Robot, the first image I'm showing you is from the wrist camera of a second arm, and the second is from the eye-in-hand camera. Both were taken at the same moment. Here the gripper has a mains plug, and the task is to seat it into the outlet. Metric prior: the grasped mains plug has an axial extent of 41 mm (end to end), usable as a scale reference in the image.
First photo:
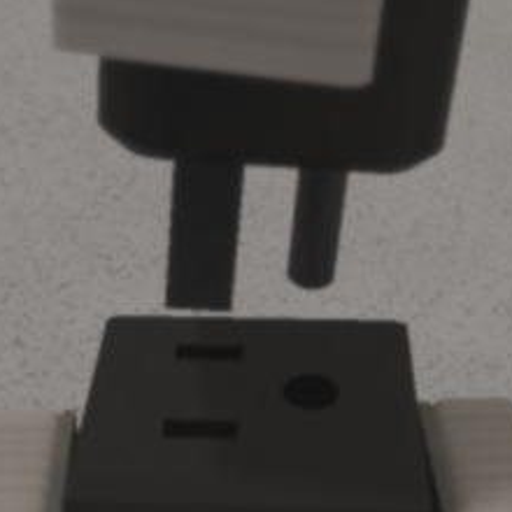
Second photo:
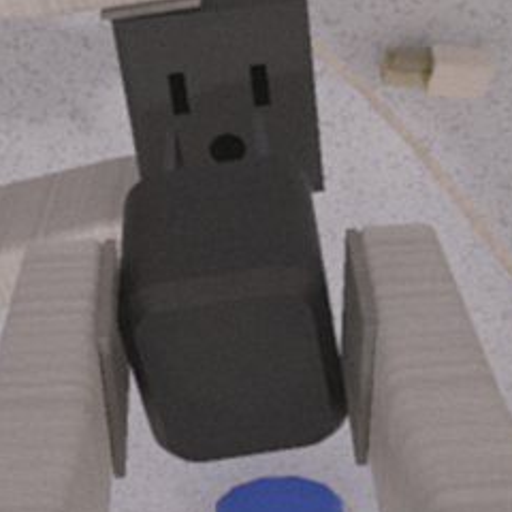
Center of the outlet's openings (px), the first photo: [254, 390]
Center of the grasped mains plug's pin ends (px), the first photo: [250, 276]
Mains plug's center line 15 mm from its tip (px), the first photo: [264, 139]
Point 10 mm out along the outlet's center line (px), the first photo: [253, 310]
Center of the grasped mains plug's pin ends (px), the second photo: [224, 164]
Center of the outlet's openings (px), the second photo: [223, 118]
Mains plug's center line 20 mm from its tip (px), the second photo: [230, 259]
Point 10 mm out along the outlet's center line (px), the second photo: [223, 151]
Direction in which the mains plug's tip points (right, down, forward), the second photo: [-0.05, -0.54, 0.84]
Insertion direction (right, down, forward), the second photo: [-0.01, -0.46, 0.89]
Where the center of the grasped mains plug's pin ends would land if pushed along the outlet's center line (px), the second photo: [224, 116]
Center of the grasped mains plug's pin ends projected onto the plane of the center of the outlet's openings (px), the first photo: [251, 388]
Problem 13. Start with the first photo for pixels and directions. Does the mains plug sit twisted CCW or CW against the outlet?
It sits twisted 4° CCW.
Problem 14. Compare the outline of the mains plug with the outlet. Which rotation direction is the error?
Counterclockwise
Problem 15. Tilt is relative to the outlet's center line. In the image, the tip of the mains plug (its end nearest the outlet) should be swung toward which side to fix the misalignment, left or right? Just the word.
right
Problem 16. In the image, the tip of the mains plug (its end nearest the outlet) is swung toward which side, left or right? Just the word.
left
